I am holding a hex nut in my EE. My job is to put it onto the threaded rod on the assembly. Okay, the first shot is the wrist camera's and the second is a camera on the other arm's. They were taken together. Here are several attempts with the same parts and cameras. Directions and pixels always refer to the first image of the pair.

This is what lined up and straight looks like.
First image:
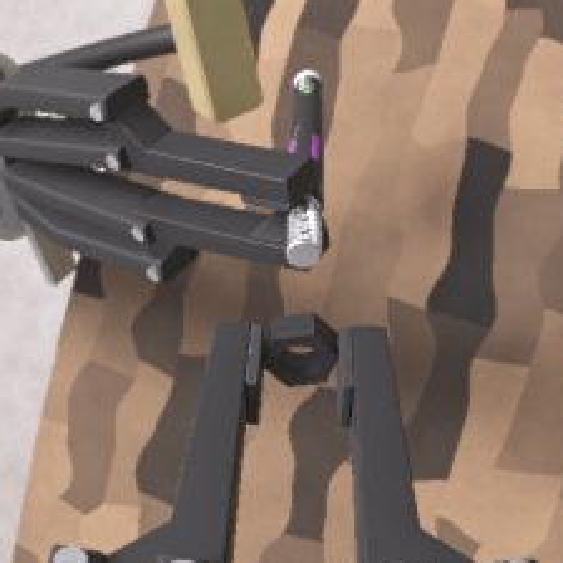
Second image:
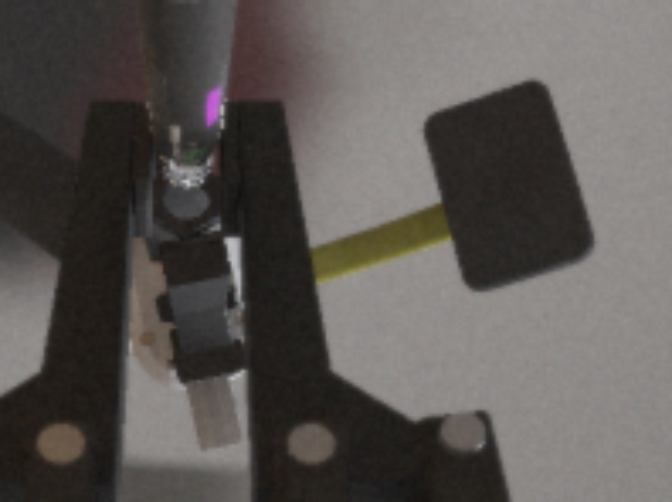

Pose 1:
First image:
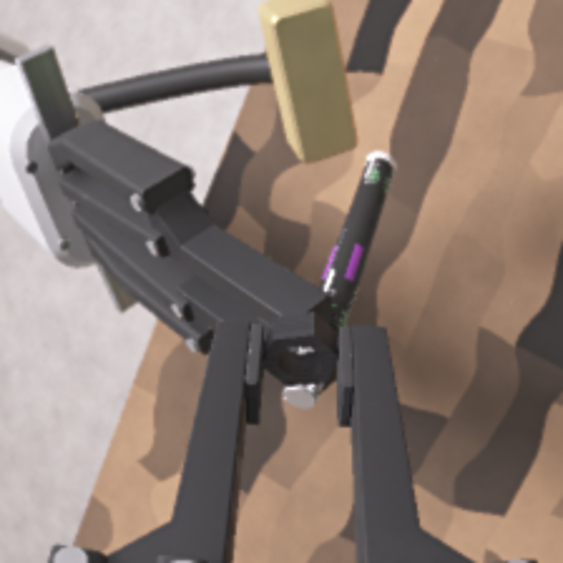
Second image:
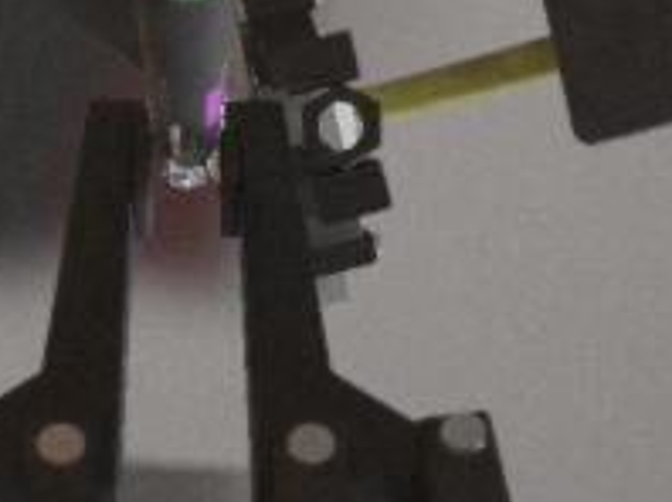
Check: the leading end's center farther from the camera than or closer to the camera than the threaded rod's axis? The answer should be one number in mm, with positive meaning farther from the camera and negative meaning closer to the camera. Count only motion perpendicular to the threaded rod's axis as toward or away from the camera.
-26.5
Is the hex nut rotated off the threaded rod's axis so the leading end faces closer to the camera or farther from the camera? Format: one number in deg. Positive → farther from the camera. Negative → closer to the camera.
8
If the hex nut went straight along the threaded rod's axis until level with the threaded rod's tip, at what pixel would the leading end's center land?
(308, 319)

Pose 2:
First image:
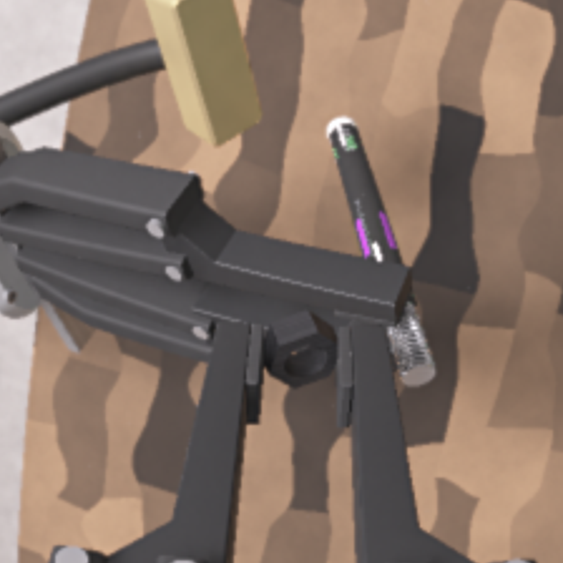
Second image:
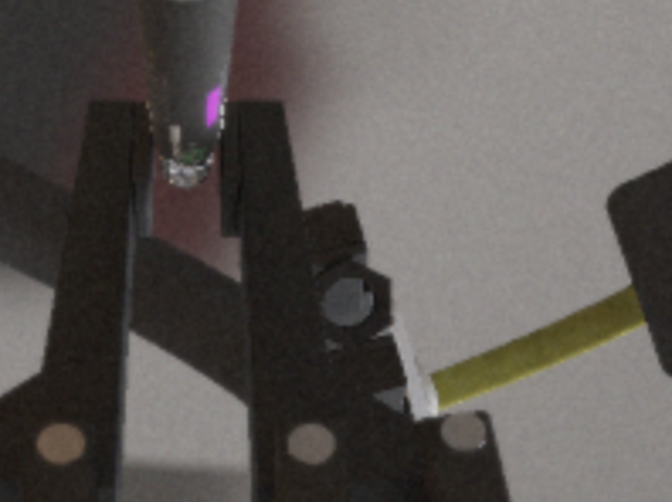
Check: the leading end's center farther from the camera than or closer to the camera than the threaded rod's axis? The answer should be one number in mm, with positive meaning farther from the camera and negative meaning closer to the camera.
-25.2
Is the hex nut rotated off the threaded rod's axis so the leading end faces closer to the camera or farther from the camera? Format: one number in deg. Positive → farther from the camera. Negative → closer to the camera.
5
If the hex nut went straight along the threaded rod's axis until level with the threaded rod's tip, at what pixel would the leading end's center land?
(294, 332)
